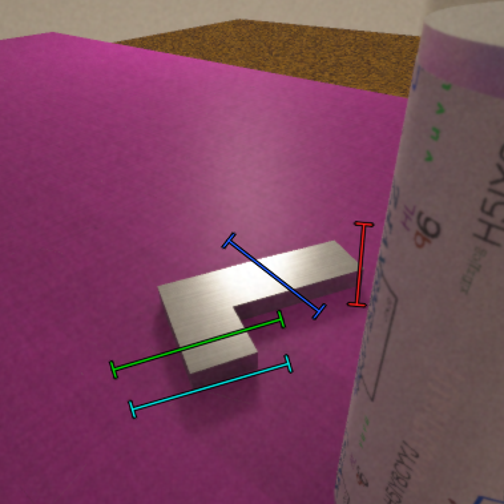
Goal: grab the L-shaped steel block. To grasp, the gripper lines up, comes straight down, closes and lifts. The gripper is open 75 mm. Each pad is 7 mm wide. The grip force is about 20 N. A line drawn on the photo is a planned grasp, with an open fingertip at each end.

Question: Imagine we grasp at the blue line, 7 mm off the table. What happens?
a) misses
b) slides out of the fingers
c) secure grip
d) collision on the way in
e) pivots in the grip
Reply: c
